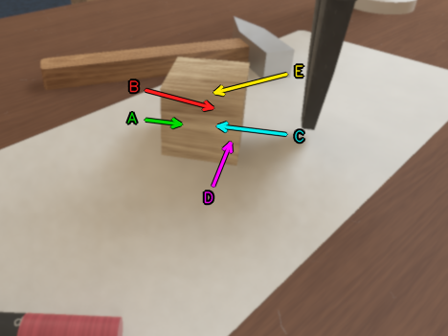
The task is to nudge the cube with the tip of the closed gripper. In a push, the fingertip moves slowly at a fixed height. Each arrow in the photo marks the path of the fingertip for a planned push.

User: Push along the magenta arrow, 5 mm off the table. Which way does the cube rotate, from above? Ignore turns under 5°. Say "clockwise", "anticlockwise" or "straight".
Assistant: anticlockwise
